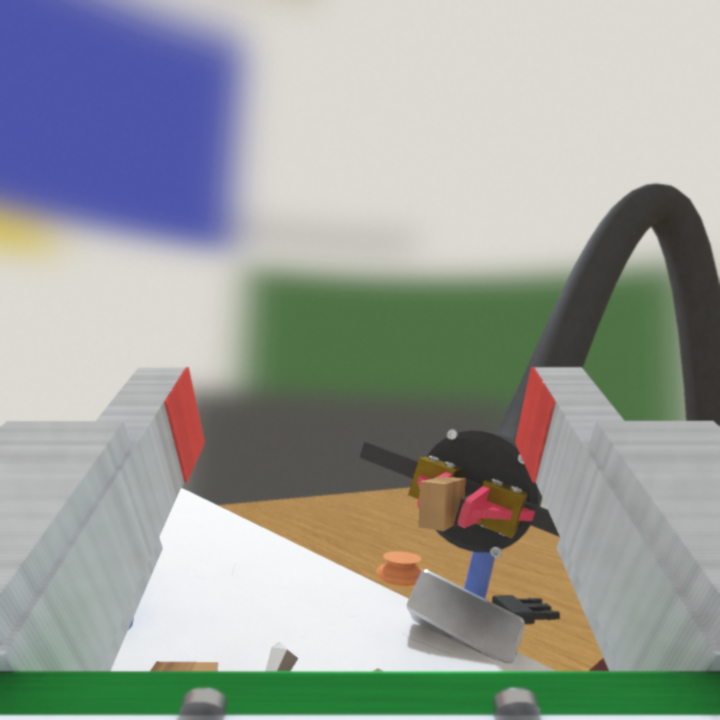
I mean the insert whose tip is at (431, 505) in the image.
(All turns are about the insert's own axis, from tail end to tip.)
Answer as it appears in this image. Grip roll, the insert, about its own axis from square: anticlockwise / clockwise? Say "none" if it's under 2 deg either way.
anticlockwise

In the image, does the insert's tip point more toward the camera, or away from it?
toward
